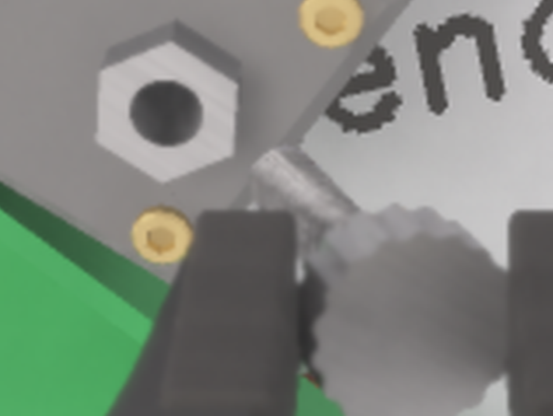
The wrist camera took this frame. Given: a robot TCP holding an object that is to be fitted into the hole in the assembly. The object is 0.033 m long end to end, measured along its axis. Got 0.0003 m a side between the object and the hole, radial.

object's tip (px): [282, 180]
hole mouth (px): [166, 113]
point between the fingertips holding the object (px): [402, 291]
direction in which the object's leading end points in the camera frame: [-0.32, -0.27, 0.91]
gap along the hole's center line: 13.3 mm
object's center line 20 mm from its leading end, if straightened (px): [266, 308]
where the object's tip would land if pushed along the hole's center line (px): [290, 109]
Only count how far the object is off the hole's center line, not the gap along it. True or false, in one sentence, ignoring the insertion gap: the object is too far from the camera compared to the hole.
False, it is not too far from the camera.
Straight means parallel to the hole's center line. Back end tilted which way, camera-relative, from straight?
Toward the camera.
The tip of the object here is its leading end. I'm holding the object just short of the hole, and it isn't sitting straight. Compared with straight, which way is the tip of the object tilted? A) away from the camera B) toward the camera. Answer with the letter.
A
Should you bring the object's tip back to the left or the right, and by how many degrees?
The right, 16.5°
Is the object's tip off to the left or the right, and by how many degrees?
The left, 16.5°
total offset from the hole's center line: 10.9 mm
